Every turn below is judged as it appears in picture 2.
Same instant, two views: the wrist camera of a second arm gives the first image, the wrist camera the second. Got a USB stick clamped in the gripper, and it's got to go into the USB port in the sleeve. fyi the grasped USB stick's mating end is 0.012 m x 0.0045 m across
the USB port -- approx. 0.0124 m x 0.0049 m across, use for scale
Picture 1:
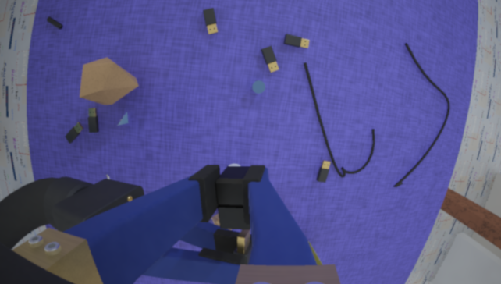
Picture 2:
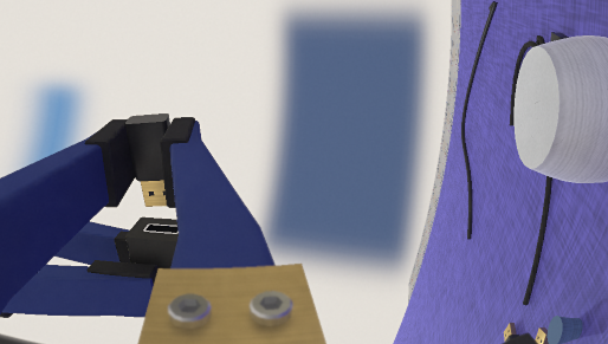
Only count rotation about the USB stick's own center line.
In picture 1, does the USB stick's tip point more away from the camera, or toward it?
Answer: toward
